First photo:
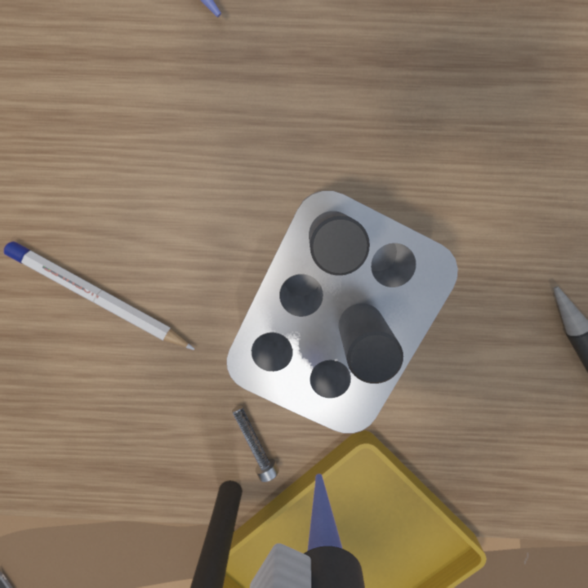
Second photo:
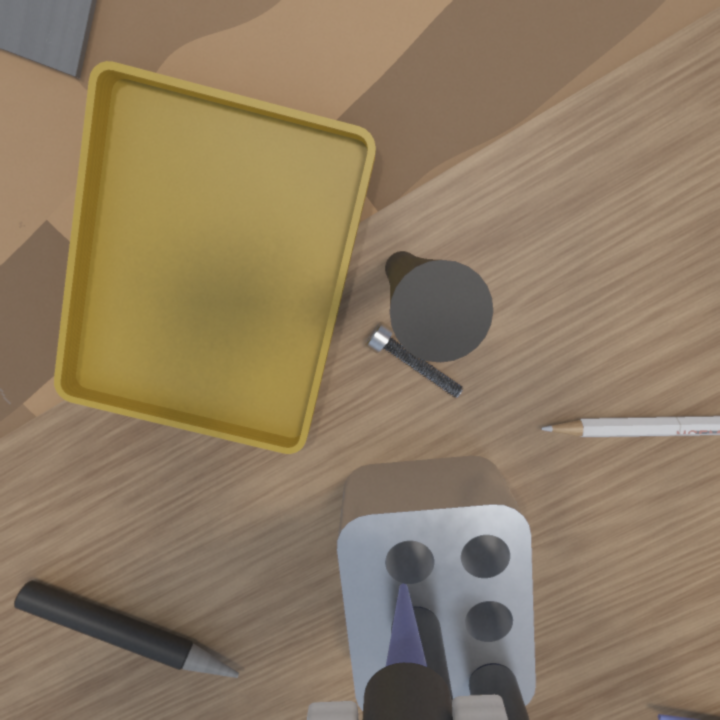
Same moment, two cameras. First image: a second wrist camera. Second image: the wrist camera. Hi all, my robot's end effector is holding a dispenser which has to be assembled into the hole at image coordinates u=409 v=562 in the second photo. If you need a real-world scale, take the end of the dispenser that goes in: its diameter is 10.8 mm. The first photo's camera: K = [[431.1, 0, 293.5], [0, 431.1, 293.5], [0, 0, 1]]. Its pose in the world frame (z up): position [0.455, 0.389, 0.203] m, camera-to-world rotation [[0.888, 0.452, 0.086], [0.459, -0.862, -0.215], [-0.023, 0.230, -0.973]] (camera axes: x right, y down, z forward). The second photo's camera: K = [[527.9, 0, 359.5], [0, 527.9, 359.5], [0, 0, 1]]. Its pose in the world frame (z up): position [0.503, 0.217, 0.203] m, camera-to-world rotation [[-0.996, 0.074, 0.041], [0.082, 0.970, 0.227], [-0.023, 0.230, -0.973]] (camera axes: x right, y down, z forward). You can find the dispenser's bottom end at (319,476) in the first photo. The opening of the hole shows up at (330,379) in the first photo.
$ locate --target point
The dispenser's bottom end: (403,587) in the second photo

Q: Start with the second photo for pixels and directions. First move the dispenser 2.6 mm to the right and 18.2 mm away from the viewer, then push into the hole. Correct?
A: Not yet. Tilt the dispenser's rear end 2° to the right, pivoting on its tip. Then make that move, and guide it straight in.
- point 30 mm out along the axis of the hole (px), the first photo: (335,417)
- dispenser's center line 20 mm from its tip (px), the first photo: (322,523)
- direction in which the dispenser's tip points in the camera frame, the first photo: [0.00, -0.27, 0.96]
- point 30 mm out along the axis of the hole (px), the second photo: (416,624)
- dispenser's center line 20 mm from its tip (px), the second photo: (405,641)
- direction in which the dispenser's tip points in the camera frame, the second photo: [0.06, -0.21, 0.98]
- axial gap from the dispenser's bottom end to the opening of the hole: 37.3 mm
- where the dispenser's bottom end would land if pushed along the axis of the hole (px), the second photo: (397,515)
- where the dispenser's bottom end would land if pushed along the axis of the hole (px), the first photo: (316,418)
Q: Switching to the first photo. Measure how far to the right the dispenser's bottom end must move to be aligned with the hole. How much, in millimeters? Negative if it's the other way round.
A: 7.2
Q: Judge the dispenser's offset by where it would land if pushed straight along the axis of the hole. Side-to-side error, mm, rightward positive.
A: -7.2 mm
